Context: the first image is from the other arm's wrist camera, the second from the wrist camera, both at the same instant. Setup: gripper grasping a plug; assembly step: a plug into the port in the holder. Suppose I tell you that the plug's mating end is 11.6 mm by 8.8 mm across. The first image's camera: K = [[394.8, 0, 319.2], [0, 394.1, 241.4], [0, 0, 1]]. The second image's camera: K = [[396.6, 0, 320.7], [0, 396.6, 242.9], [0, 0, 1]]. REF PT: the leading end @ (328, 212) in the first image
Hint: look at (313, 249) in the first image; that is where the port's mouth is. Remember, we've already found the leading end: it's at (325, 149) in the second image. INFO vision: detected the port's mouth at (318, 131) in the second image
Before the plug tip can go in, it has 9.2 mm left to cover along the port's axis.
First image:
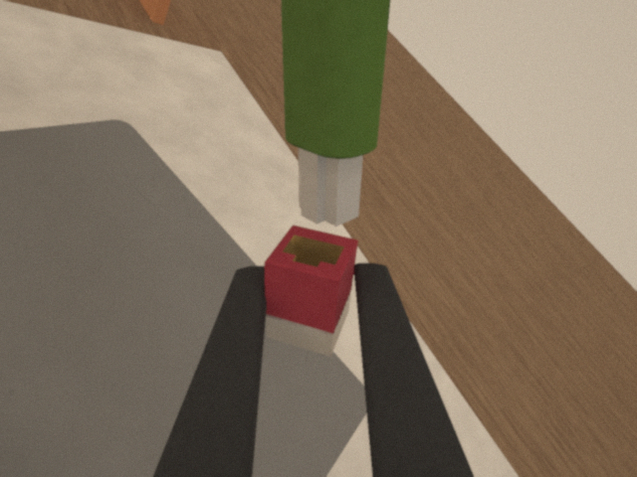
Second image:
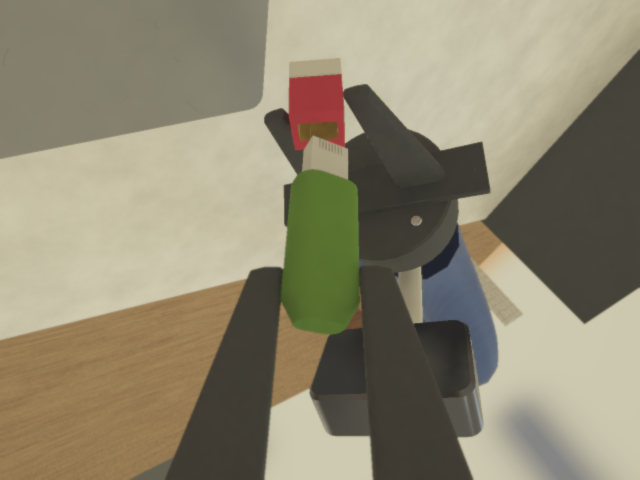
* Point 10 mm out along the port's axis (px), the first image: (315, 210)
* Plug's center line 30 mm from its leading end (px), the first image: (332, 60)
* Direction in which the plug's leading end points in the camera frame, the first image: [-0.02, 0.85, 0.52]
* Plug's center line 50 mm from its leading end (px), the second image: (320, 303)
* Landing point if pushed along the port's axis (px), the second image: (324, 126)
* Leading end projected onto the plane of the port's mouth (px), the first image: (325, 247)
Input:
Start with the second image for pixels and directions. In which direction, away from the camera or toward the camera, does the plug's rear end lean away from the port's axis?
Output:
Toward
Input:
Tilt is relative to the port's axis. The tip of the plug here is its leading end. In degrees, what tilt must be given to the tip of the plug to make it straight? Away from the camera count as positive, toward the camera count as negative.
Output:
-2.2°
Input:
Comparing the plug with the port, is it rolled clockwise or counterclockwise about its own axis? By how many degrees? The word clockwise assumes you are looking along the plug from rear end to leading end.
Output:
Clockwise, 29.3 degrees
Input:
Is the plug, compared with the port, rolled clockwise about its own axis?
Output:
Yes
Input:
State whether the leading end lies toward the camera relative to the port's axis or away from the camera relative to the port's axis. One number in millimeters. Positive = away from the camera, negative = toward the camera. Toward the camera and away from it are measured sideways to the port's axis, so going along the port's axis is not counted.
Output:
-1.8
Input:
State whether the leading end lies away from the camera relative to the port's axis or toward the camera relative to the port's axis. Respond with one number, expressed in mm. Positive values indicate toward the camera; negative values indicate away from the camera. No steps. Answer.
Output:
1.8
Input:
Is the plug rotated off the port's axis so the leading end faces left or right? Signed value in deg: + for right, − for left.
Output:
3.3
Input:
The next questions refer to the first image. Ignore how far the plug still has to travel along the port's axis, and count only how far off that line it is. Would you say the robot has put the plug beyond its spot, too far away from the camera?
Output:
Yes
